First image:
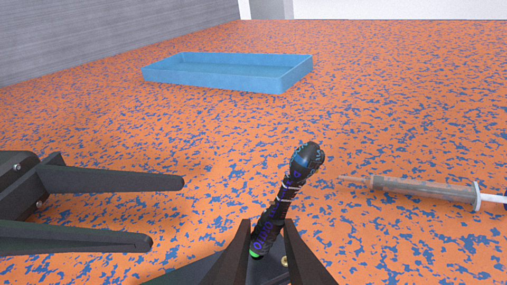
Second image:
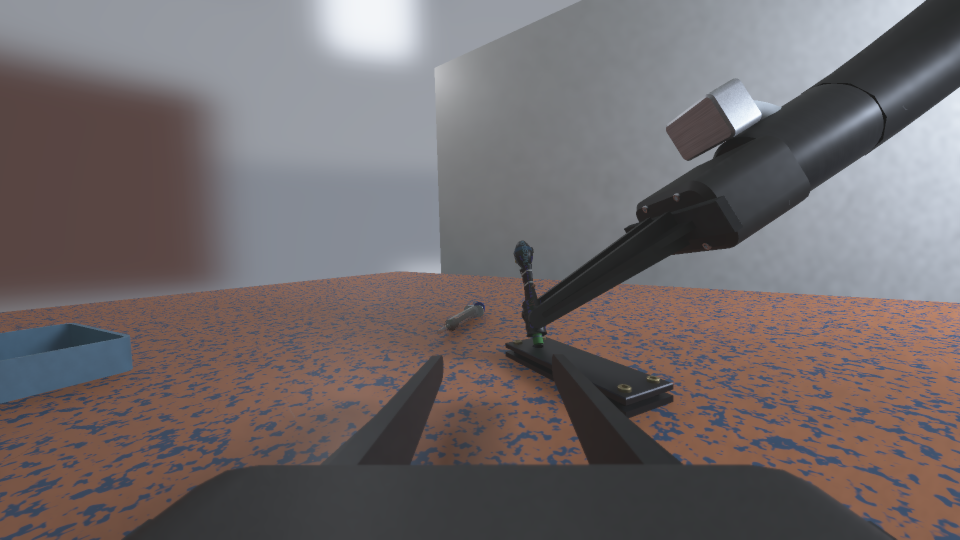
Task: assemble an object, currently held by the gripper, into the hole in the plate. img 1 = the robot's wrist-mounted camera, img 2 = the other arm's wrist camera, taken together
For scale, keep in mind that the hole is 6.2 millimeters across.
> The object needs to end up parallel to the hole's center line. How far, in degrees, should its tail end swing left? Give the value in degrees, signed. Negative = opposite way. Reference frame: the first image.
30

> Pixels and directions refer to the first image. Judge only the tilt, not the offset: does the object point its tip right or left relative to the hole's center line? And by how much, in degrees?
30° left

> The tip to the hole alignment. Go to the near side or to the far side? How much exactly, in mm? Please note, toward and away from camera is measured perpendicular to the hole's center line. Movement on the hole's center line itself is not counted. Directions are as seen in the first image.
0.3 mm to the near side

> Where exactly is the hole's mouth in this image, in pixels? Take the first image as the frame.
(257,254)

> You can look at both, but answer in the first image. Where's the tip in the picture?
(254,252)

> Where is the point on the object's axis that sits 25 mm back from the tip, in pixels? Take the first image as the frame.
(274,217)

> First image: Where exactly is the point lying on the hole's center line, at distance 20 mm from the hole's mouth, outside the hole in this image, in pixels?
(251,225)

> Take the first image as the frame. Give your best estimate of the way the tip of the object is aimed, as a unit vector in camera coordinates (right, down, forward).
[-0.37, 0.82, 0.43]

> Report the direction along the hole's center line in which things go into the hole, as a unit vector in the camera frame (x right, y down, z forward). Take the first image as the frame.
[0.14, 0.86, 0.49]

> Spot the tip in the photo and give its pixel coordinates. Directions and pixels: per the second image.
(538,344)

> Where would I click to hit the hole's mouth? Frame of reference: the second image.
(538,346)

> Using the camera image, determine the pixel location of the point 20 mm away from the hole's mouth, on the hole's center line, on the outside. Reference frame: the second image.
(537,311)

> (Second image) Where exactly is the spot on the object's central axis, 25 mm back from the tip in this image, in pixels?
(531,302)

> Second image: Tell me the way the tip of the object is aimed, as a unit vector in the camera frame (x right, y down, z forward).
[0.10, 0.89, -0.44]

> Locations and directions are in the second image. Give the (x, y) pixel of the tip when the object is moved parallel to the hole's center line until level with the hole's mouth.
(538,346)

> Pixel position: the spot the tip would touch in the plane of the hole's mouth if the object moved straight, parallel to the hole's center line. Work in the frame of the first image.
(255,254)

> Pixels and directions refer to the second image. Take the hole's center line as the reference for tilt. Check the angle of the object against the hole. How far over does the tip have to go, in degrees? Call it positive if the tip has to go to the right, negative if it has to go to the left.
-9°
